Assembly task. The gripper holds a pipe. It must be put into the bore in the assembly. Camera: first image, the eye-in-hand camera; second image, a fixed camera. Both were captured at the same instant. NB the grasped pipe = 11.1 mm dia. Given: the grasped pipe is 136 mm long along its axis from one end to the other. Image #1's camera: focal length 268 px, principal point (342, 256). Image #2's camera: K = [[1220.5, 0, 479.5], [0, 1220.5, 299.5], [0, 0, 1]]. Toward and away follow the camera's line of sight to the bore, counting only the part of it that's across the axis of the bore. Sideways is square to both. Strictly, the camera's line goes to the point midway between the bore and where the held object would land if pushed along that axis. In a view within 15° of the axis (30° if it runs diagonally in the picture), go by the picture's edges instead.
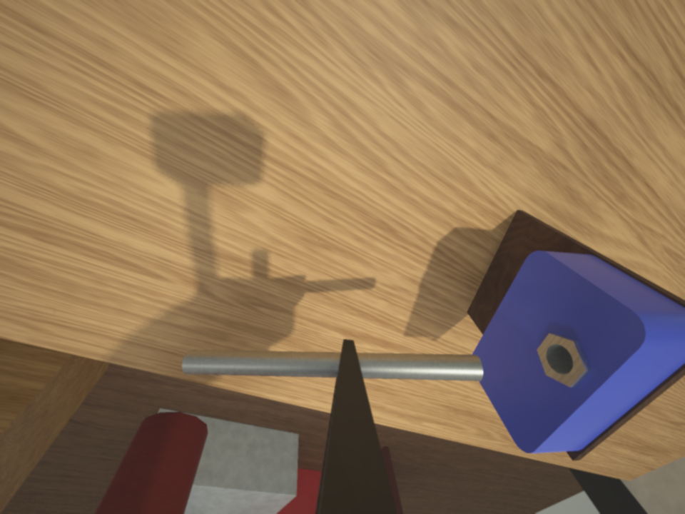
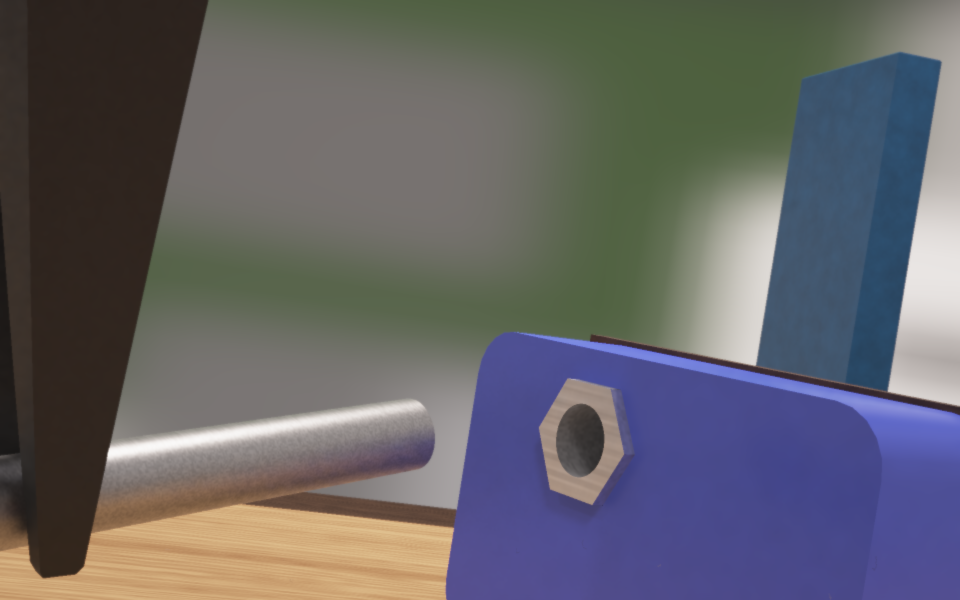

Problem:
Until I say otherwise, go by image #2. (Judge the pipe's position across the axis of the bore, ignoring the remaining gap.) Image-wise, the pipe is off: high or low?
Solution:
Low
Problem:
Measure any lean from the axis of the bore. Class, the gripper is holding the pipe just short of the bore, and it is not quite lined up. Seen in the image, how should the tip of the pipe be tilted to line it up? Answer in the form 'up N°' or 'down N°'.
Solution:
down 10°
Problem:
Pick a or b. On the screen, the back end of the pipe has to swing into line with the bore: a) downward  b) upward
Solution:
b
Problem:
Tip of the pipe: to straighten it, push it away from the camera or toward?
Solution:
Toward
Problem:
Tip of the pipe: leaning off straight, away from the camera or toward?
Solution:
Away
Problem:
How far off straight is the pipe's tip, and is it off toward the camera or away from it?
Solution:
8°, away from the camera
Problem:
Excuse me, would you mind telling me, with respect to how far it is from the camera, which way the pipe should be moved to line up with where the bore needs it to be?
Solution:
Farther from the camera
